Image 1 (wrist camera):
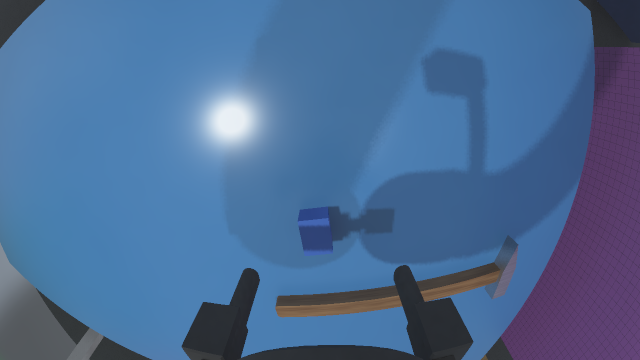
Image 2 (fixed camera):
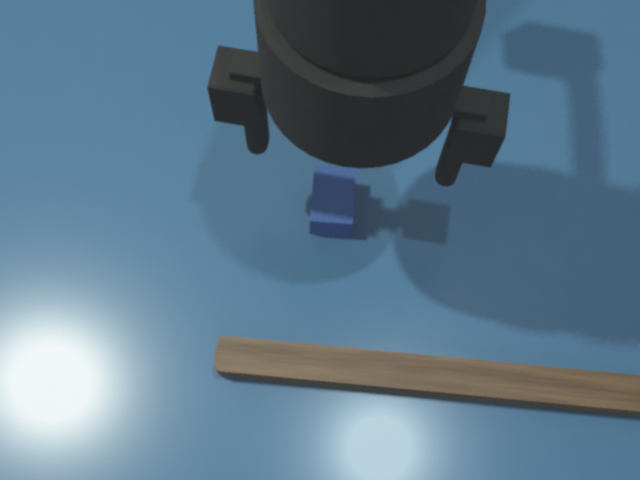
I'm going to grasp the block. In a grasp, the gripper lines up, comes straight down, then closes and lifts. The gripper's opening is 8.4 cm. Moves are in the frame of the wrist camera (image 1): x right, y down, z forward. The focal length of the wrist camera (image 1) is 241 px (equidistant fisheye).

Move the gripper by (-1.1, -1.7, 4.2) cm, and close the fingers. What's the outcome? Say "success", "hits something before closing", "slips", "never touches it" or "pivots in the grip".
never touches it

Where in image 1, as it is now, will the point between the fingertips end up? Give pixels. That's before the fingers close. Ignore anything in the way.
(311, 235)

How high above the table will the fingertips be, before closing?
2.2 cm

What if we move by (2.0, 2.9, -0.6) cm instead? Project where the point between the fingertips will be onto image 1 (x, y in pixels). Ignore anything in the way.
(358, 320)

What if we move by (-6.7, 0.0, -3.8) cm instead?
(195, 298)
